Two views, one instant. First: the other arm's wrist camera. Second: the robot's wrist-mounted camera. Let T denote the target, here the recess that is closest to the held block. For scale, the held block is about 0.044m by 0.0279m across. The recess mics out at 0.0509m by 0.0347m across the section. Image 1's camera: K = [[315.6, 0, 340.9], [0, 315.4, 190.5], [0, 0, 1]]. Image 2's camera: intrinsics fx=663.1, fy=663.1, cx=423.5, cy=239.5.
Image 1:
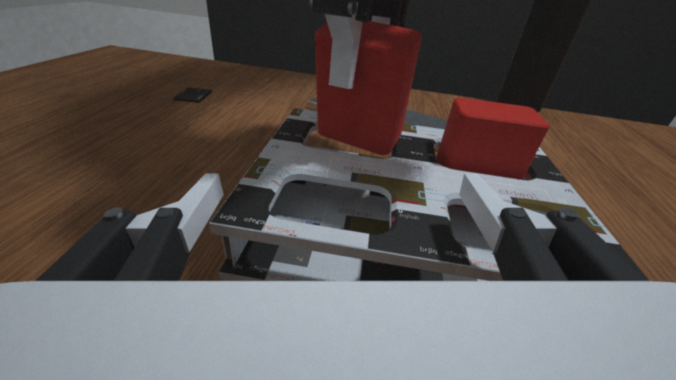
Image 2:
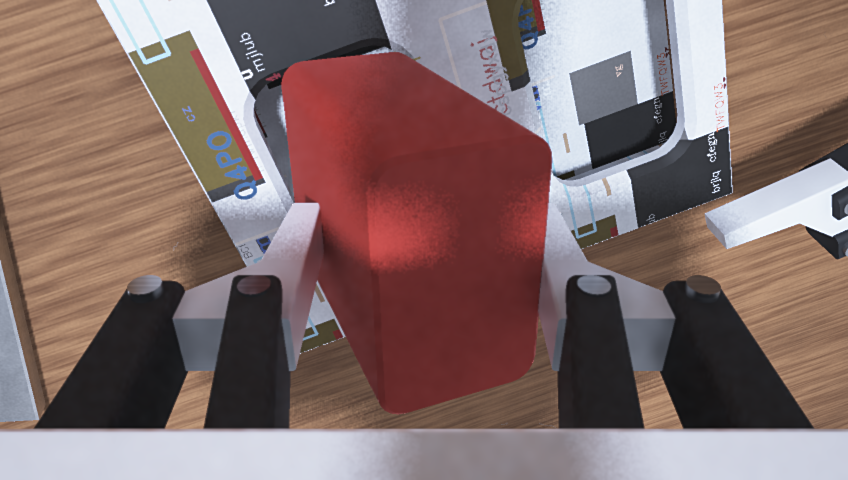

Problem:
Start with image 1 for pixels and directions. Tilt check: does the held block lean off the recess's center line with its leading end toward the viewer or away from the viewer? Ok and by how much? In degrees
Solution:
11° away
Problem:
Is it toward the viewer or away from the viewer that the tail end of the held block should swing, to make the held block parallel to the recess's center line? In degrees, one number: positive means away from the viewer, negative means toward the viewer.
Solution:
11
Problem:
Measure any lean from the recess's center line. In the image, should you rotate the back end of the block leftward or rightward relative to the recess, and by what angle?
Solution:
Rightward, 2°
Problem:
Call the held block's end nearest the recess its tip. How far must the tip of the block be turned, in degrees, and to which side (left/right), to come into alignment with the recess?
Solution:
2 degrees, left
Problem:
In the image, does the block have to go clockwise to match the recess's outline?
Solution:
No.
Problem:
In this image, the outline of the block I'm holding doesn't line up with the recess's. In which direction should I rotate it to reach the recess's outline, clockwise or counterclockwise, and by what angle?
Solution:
Counterclockwise, 17°.
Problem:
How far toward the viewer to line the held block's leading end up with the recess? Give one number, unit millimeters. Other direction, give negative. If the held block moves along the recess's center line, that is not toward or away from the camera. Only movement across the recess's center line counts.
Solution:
0
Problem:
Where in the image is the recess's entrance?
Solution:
(349, 138)
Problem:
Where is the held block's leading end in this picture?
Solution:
(359, 132)
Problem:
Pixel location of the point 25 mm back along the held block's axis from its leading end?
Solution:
(363, 93)
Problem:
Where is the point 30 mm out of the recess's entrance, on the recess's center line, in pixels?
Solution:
(355, 86)
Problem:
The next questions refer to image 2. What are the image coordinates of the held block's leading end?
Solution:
(354, 158)
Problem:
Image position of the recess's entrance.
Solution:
(361, 171)
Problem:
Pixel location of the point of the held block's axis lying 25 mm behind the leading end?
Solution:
(393, 204)
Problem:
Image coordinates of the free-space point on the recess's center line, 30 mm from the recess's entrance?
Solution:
(379, 237)
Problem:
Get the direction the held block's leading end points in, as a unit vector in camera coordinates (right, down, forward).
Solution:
[-0.38, -0.44, 0.81]
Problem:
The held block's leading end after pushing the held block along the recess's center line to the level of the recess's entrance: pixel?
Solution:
(352, 151)
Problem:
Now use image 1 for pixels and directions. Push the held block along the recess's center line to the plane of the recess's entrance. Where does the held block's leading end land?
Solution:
(358, 139)
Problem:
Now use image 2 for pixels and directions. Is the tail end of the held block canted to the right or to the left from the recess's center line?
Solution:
right
